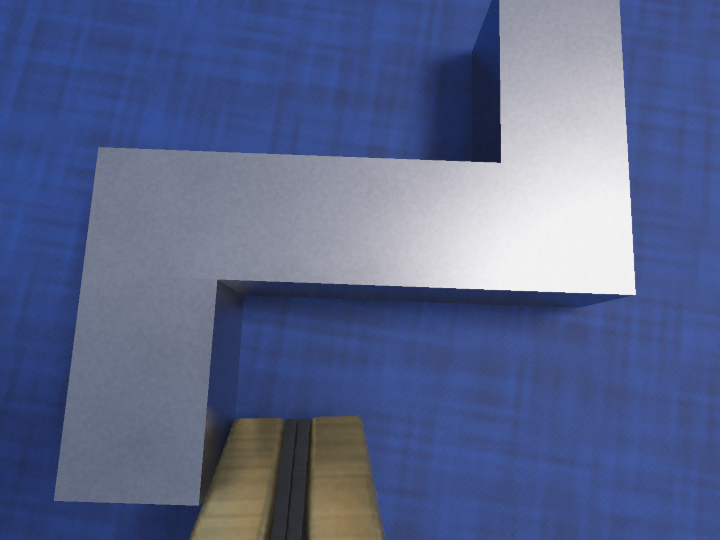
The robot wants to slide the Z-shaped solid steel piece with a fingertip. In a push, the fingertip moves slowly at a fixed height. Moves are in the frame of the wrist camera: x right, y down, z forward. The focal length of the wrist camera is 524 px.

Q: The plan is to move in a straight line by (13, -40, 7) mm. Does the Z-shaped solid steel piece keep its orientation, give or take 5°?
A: Yes

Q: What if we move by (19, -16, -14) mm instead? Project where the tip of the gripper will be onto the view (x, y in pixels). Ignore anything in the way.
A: (410, 372)

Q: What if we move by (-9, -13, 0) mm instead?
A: (250, 374)

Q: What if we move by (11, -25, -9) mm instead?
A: (360, 314)
